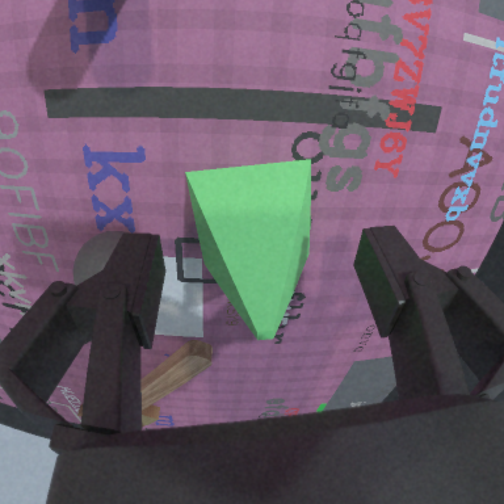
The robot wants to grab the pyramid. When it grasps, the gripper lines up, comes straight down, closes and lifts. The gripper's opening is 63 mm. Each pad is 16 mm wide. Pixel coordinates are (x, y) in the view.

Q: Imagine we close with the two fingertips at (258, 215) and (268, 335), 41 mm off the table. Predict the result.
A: It's held firmly, and lifts cleanly.
